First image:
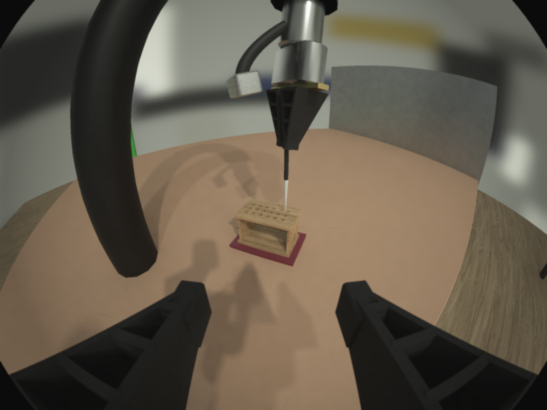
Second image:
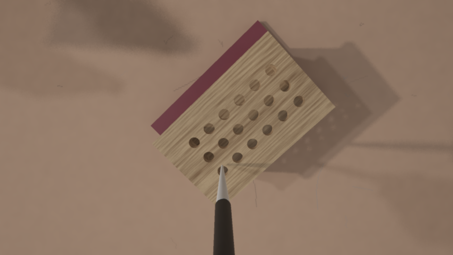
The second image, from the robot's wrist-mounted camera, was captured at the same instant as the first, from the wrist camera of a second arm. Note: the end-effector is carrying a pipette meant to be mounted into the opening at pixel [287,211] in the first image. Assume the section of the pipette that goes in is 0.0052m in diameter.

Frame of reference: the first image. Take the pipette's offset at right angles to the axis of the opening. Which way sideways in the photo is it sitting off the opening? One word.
left
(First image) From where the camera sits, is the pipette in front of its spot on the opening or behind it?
in front
